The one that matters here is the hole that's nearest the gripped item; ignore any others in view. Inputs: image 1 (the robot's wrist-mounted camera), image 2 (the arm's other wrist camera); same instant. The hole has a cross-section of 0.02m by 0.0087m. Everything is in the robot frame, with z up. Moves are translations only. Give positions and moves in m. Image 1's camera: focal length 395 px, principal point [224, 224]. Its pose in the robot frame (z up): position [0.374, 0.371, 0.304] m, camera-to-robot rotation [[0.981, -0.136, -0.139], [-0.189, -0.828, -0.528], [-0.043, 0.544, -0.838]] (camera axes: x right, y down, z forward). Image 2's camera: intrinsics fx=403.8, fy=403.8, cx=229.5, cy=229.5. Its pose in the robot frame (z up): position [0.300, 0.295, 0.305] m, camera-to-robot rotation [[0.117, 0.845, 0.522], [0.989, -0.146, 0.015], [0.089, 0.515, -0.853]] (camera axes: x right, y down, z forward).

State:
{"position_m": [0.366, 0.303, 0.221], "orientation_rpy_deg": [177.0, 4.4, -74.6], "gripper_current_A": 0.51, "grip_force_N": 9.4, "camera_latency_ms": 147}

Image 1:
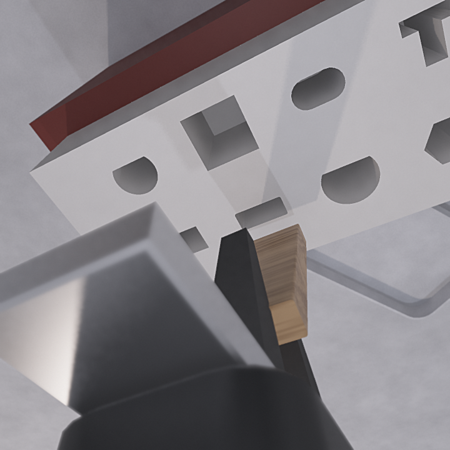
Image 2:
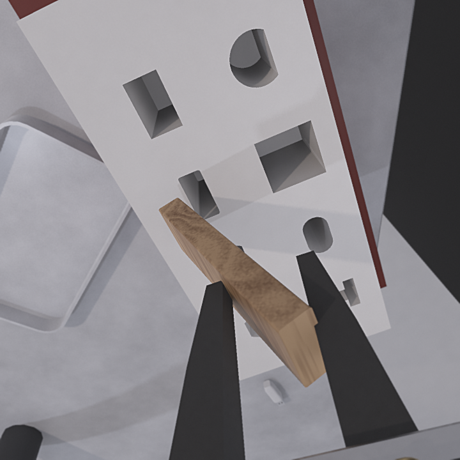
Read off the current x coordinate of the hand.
0.366 m
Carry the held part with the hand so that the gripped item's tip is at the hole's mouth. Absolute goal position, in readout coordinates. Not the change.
[0.360, 0.311, 0.212]
